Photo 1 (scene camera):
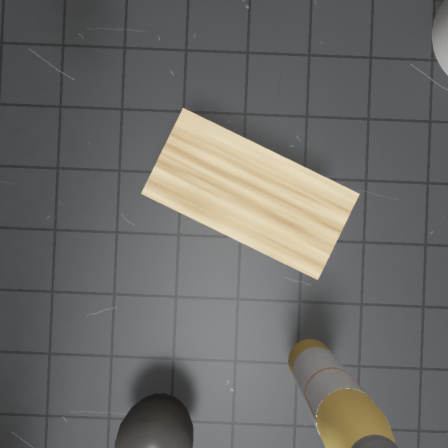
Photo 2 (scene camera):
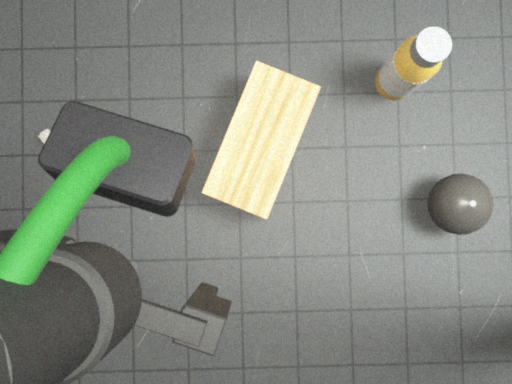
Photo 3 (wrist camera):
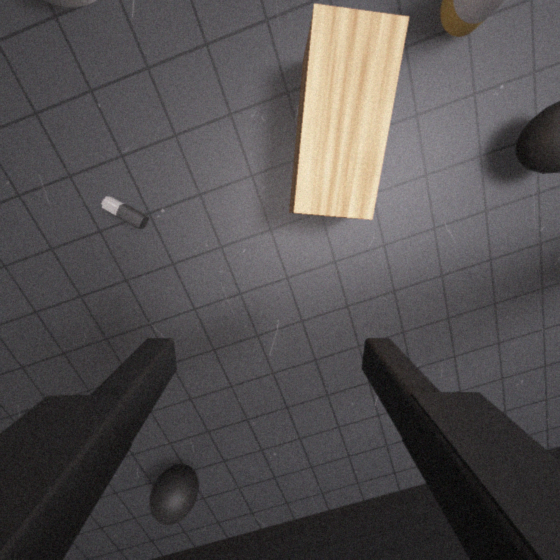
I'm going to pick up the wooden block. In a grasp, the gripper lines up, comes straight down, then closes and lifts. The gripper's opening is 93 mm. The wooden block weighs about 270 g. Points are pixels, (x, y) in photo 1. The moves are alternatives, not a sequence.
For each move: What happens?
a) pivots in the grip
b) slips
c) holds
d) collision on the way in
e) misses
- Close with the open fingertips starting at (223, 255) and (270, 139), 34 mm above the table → c
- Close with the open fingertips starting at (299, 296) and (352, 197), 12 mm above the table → e
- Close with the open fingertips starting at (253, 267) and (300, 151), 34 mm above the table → c
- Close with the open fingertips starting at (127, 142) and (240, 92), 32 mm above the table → b
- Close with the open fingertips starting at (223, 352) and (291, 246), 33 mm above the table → d
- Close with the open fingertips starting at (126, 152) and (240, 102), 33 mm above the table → b
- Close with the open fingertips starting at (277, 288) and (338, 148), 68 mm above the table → e
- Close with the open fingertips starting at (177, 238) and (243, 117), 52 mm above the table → c
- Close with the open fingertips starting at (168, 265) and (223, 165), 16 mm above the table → d
